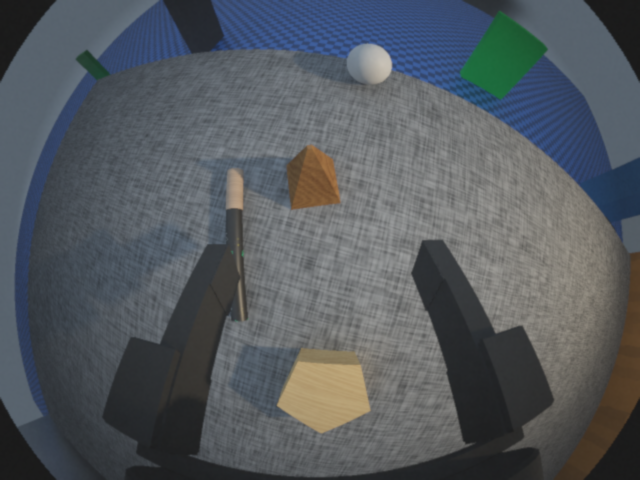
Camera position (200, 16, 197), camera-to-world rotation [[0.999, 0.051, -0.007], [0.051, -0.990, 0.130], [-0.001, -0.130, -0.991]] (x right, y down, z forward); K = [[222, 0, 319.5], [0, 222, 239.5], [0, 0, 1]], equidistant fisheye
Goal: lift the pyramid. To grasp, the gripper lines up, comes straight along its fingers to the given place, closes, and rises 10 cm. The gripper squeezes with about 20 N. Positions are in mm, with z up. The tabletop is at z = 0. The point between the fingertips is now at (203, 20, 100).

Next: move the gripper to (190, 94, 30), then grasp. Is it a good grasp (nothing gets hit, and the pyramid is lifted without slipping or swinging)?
Yes.

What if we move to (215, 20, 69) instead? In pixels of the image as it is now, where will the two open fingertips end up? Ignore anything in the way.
(274, 264) and (413, 261)

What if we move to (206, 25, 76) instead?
(256, 254) and (404, 251)

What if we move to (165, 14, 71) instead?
(198, 268) and (332, 268)

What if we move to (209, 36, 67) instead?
(266, 238) and (403, 235)
